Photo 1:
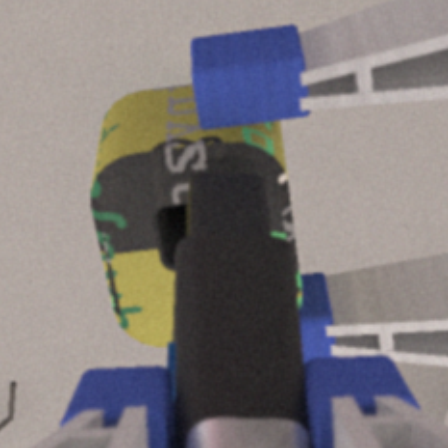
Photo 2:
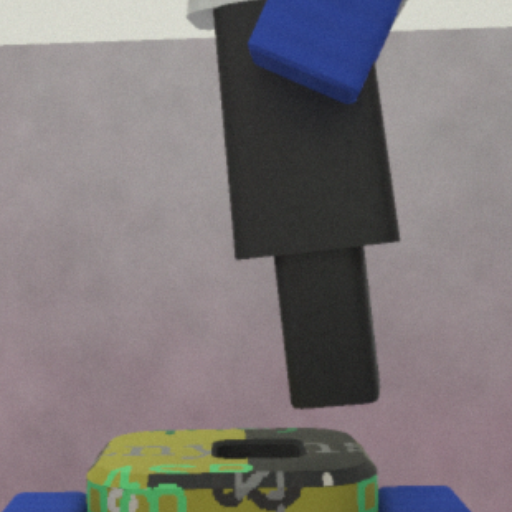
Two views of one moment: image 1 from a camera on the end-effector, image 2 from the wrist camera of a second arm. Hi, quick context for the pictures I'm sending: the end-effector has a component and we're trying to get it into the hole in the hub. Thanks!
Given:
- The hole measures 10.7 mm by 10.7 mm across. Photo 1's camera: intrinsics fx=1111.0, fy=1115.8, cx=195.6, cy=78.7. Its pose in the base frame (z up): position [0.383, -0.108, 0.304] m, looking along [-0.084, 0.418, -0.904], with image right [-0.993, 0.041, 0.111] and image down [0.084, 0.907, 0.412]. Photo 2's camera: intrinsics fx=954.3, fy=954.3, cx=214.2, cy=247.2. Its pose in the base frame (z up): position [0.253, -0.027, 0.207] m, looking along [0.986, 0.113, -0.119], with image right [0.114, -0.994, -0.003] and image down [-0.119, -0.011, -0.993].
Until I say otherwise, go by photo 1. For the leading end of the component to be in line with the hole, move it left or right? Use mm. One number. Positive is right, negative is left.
-4.3
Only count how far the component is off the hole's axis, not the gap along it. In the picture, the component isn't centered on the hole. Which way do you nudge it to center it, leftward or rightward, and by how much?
Leftward, 4.3 mm
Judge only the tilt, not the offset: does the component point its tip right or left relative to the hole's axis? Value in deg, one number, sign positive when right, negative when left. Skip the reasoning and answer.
-1
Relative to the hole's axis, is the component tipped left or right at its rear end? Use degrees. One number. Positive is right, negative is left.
1
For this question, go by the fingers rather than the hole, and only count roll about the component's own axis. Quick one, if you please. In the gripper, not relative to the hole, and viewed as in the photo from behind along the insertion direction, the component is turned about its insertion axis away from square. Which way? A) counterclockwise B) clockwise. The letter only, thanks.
B
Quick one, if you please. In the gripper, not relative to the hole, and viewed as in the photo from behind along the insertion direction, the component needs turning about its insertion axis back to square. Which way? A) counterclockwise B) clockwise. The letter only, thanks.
A
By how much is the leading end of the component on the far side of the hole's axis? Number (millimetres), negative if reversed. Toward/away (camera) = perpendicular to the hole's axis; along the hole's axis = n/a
-10.2
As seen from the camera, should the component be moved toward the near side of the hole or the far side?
far
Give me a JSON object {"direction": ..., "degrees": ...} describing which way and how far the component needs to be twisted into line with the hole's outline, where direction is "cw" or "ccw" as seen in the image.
{"direction": "ccw", "degrees": 10}
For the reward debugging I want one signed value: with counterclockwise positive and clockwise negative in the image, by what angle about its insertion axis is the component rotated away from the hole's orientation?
-10°
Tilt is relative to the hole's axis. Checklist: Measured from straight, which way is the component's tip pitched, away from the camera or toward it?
The tip is pitched 5° toward the camera.
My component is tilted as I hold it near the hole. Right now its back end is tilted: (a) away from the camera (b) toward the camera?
a
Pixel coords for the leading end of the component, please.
[226, 202]
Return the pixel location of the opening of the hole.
[196, 236]
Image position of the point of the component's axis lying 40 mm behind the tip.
[238, 438]
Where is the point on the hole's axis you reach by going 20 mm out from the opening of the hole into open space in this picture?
[196, 324]
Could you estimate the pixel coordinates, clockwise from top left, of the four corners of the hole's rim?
[154, 209], [228, 200], [237, 261], [165, 270]
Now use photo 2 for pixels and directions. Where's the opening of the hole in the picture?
[258, 448]
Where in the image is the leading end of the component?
[336, 399]
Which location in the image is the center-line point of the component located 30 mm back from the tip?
[308, 155]
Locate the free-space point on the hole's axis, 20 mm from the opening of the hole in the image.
[255, 292]
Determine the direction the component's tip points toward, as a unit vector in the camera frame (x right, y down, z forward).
[0.12, 0.99, 0.00]
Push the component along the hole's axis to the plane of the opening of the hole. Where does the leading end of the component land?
[338, 456]
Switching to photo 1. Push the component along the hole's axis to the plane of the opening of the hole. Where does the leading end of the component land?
[225, 175]
